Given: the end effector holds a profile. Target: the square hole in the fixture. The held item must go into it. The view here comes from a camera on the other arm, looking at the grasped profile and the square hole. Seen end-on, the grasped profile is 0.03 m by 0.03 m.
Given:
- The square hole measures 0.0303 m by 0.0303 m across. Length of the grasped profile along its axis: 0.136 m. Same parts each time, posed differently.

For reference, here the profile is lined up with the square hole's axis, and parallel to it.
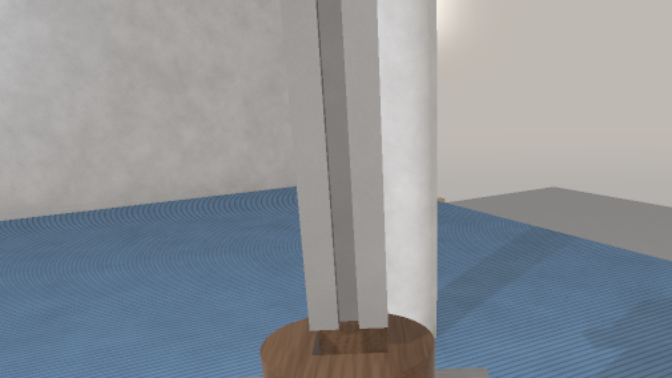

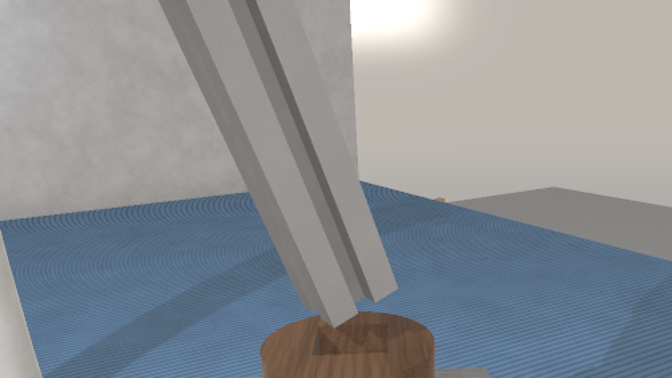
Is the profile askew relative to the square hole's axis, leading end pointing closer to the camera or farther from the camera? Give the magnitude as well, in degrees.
9° farther
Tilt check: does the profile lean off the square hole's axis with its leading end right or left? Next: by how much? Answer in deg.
17° right
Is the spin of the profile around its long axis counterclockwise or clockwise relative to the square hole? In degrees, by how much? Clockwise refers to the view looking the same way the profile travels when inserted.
29° counterclockwise

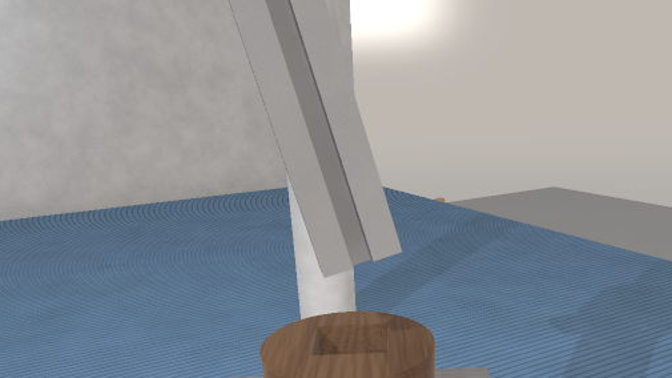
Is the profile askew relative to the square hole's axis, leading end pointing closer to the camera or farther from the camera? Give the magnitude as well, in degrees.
9° closer
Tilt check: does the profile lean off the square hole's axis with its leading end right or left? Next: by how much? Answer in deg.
15° right
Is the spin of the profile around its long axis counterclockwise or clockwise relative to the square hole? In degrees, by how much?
9° counterclockwise

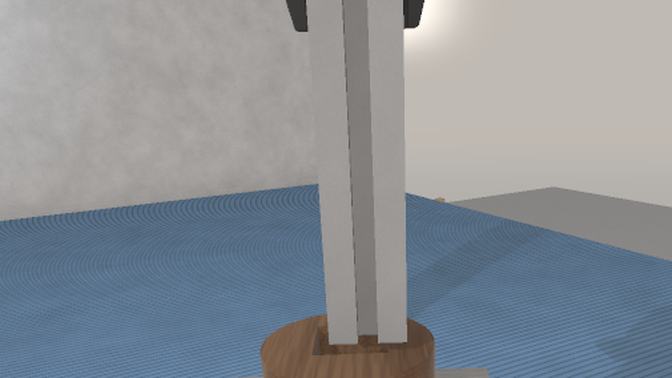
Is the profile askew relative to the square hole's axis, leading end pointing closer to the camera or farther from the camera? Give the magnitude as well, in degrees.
0°
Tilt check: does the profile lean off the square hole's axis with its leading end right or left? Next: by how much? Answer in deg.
1° left
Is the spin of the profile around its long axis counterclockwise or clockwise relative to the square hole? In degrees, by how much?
1° clockwise

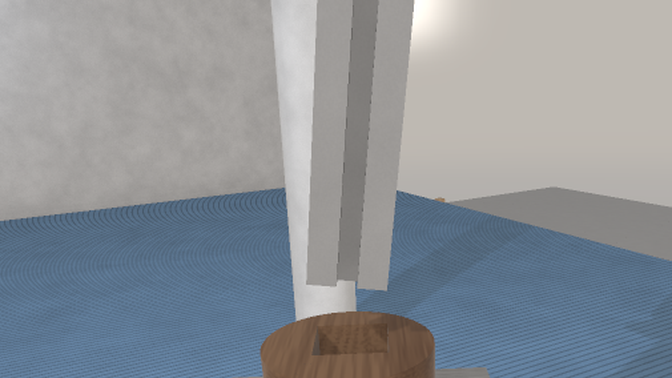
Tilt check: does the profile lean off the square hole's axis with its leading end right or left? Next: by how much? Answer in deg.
7° left
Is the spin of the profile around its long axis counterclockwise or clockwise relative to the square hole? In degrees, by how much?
0°
